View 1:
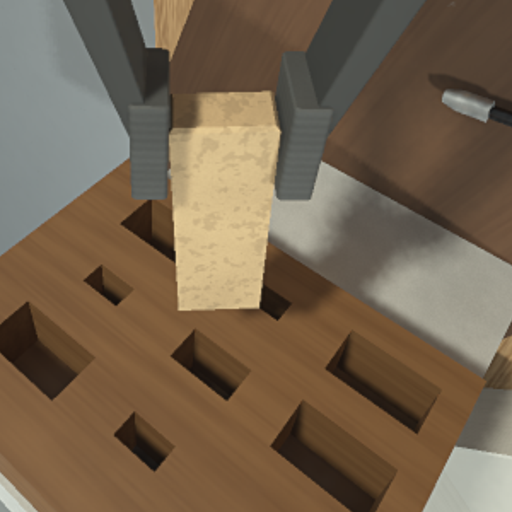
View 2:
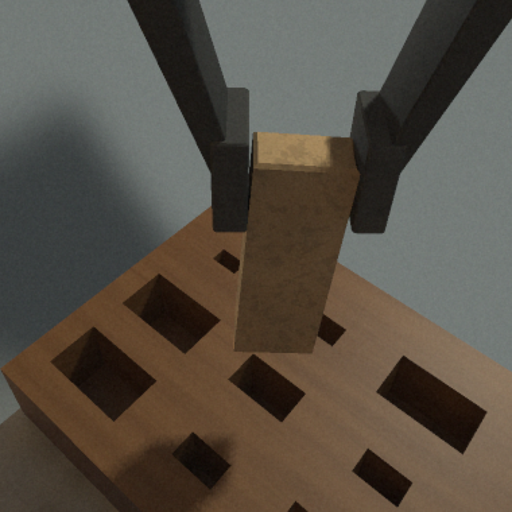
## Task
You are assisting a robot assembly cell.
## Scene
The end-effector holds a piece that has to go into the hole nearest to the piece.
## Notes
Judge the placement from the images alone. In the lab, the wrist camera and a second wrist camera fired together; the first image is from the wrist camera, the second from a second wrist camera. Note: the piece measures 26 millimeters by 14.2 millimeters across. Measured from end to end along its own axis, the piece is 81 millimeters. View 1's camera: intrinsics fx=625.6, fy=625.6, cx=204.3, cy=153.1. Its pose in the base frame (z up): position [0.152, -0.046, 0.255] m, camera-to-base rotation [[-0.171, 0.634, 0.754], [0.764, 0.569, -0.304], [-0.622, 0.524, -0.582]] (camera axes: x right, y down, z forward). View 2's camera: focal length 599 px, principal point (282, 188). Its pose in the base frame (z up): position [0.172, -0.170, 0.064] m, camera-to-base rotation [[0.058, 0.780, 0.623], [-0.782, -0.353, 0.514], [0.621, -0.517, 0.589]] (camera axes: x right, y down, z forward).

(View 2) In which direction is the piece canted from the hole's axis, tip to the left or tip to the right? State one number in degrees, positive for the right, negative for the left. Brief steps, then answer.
Tip at (272, 336)
50 mm back along its center line: (290, 235)
If it were straight, that would be at (281, 238)
The difference has a component of 9.2 px to the right
At about 3.55 px/mm, that's 9.2 / 3.55 = 2.6 mm
Its rear end leans asin(2.6 / 50) = 3° that way, so its tip points to the left
Answer: -3
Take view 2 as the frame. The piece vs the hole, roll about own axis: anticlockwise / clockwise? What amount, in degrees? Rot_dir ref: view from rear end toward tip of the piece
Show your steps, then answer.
Across its tip, its midline runs from (237, 335) to (307, 336)
Matched to the hole, that would run from (245, 315) to (300, 357)
So it's rolled about 41° anticlockwise
Answer: Anticlockwise, 41°
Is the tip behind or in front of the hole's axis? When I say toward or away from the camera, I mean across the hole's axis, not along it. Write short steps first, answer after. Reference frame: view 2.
View 2: tip at (272, 336), hole at (266, 386)
View 1: tip at (217, 291), hole at (210, 363)
Let g be the gap along the axis, d the offset away from view 2's camera, and s the offset to the right in view 2
s ≈ 0.4 mm
In view 2 it looks 16.3 mm out along the axis: 0.47 g + 0.89 d = 16.3
In view 1 it looks 22.7 mm out along the axis: 0.46 g - 0.89 d - 0.06 s = 22.7
Solving: g = 42.0 mm, d = -3.8 mm
Answer: In front
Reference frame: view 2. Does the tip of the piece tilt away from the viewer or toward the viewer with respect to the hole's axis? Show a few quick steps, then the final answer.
Tip at (272, 336)
50 mm back along its center line: (290, 235)
If it were straight, that would be at (281, 238)
The difference has a component of 4.0 px away from the viewer
At about 2.67 px/mm, that's 4.0 / 2.67 = 1.5 mm
Its rear end leans asin(1.5 / 50) = 2° that way, so its tip points toward the viewer
Answer: Toward
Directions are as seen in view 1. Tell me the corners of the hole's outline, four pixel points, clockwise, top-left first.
(195, 328), (251, 370), (227, 401), (169, 356)
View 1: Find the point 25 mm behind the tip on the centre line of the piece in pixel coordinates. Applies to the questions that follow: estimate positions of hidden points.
(219, 247)
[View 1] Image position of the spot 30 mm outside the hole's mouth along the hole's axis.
(215, 321)
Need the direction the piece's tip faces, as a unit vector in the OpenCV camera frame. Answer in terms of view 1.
[0.00, 0.69, 0.72]
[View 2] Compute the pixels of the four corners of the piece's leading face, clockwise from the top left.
(237, 319), (305, 322), (308, 352), (236, 350)
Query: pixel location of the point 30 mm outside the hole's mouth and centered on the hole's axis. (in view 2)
(270, 345)
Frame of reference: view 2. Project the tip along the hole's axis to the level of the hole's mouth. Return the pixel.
(267, 395)
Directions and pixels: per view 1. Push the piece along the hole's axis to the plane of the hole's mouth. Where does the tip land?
(210, 353)
